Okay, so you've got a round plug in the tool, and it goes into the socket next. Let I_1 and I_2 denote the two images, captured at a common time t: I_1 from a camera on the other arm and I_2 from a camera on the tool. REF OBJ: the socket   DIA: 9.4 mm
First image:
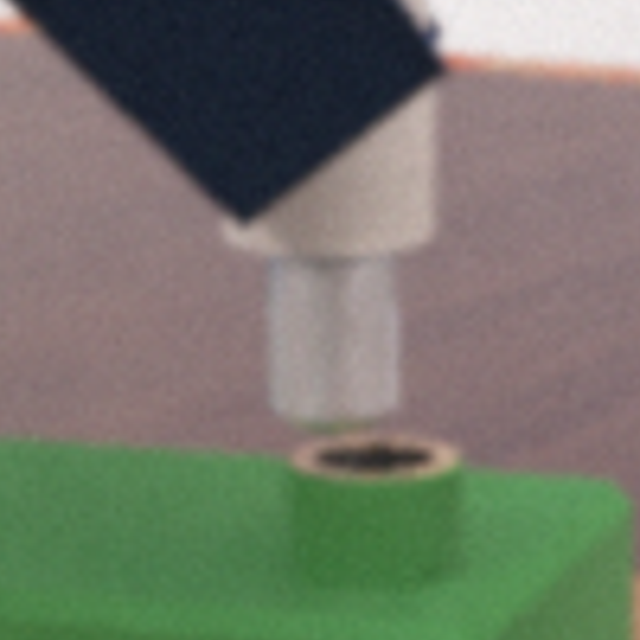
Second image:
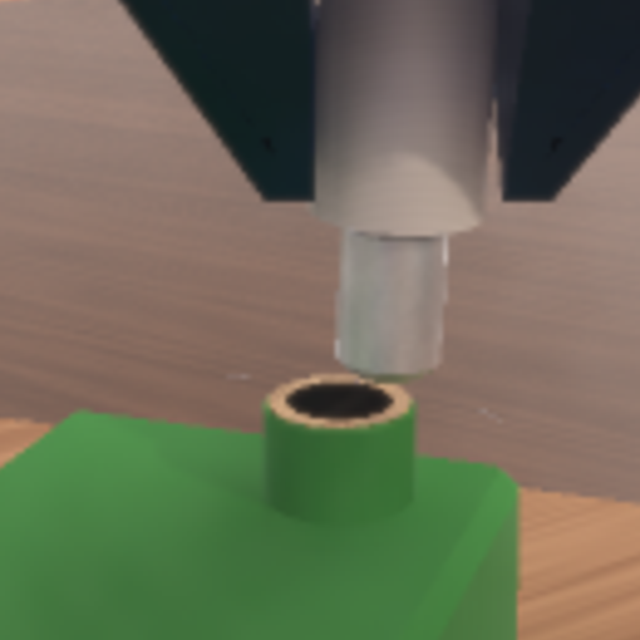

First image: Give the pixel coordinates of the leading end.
(335, 421)
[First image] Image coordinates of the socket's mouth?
(374, 458)
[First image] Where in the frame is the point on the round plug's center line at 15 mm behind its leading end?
(330, 219)
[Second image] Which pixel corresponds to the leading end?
(387, 370)
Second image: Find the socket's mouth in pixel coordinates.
(339, 400)
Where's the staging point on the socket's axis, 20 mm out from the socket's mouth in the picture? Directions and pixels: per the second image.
(339, 176)
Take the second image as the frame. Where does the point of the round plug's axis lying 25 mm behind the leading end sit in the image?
(403, 80)
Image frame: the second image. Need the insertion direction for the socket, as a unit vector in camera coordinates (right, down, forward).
[0.00, 0.98, 0.19]
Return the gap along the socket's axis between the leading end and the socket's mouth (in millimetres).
3.7 mm
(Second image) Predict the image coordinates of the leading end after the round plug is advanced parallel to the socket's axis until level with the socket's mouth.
(386, 412)
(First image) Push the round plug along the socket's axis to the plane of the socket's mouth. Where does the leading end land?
(336, 471)
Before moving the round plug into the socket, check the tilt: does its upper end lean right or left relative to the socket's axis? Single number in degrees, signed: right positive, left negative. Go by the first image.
-1
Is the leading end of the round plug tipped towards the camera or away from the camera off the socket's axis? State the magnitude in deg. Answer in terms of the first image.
Away, 3°
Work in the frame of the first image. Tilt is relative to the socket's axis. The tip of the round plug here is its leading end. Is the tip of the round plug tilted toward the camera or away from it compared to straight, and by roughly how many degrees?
Away from the camera, 3°
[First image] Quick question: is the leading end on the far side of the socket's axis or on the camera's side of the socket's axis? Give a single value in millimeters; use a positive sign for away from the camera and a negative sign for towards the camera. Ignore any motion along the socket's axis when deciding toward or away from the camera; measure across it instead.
-4.0
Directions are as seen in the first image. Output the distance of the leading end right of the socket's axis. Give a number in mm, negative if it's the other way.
-2.8
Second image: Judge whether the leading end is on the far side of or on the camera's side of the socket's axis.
Camera's side
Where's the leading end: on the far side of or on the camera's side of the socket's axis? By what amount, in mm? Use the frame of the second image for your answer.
Camera's side, 2.7 mm
